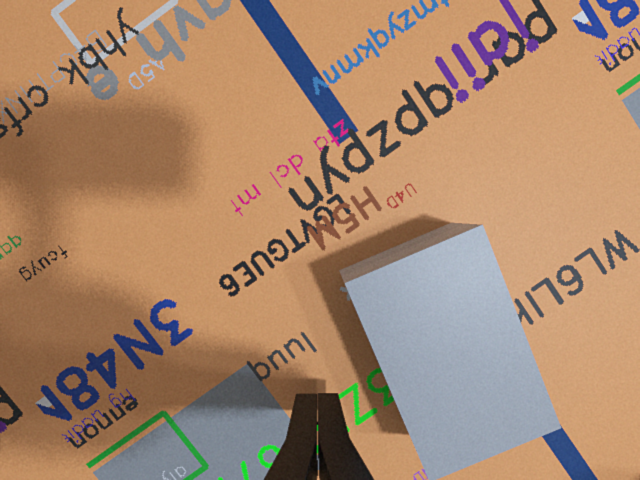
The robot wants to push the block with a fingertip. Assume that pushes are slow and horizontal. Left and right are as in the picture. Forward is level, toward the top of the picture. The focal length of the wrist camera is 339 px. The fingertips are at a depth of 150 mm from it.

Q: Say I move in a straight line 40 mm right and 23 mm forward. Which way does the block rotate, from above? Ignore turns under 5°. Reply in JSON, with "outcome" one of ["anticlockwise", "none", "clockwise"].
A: {"outcome": "none"}

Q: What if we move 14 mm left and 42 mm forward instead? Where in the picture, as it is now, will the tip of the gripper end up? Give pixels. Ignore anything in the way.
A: (285, 316)
